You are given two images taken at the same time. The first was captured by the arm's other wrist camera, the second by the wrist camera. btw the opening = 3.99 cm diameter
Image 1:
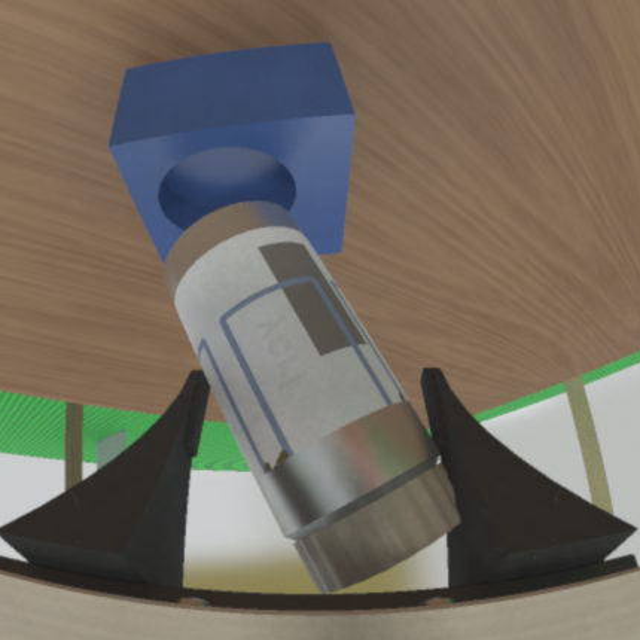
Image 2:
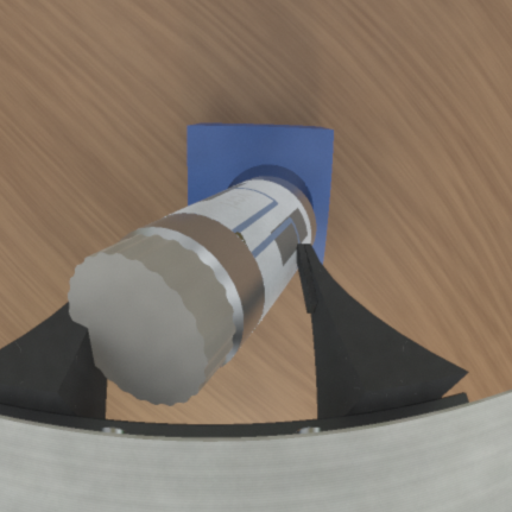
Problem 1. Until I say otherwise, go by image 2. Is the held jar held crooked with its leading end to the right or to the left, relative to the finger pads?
right
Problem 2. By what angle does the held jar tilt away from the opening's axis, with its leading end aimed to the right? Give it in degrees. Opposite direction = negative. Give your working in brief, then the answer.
Leading end at (270, 223)
50 mm back along its center line: (210, 272)
If it were straight, that would be at (275, 279)
The difference has a component of 65.4 px to the left
At about 3.77 px/mm, that's 65.4 / 3.77 = 17.3 mm
Its tail end leans asin(17.3 / 50) = 20° that way, so its leading end points to the right
Answer: 20
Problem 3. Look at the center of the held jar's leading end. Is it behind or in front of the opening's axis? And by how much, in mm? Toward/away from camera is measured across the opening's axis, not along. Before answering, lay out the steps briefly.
Image 2: leading end at (270, 223), opening at (267, 210)
Image 1: leading end at (228, 249), opening at (227, 197)
Let g be the gap along the axis, d the offset away from image 2's camera, and s the offset to the right in image 2
s ≈ 0.3 mm
In image 2 it looks 5.1 mm out along the axis: 0.26 g + 0.97 d = 5.1
In image 1 it looks 13.6 mm out along the axis: 0.75 g - 0.64 d + 0.17 s = 13.6
Solving: g = 18.4 mm, d = 0.3 mm
Answer: 0.3 mm behind
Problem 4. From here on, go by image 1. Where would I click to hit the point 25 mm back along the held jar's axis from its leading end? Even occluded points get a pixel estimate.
(268, 324)
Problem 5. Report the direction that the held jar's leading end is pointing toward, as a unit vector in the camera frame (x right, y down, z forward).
[-0.45, -0.80, 0.40]
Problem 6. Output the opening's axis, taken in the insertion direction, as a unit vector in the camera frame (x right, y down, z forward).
[-0.11, -0.90, 0.42]
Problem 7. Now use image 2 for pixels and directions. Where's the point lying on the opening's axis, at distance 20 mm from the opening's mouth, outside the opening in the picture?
(269, 223)
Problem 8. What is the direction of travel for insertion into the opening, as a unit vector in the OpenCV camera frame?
[0.17, -0.26, 0.95]
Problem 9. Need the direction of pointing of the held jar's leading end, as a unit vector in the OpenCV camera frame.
[0.50, -0.24, 0.83]
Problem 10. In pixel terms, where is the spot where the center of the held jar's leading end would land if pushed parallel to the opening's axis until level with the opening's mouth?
(268, 211)
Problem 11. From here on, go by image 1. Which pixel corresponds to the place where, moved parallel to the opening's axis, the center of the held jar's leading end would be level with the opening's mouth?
(225, 197)
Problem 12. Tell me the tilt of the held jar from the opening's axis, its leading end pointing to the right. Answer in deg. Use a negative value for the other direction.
-20
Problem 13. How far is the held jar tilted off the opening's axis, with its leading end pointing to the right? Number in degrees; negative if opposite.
-20
